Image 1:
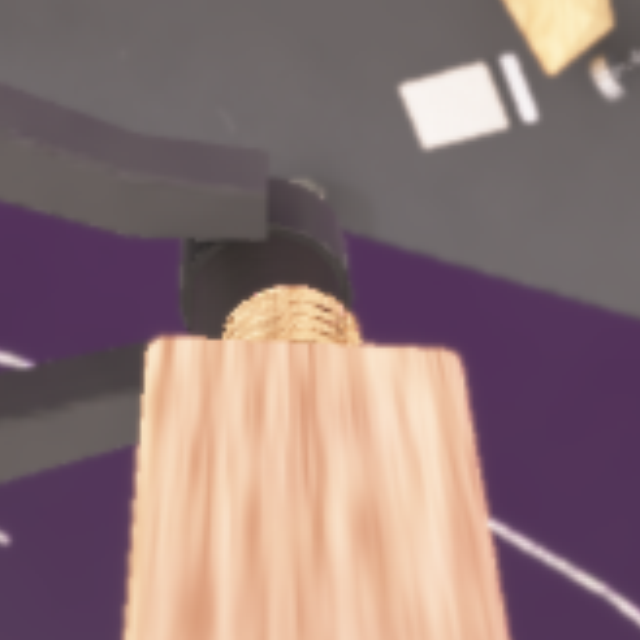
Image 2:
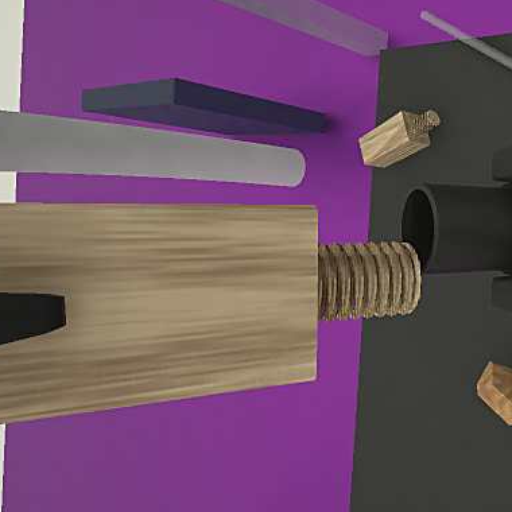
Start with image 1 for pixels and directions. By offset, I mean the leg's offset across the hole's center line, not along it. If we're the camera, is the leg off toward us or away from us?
toward us
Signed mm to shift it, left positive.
2.5 mm
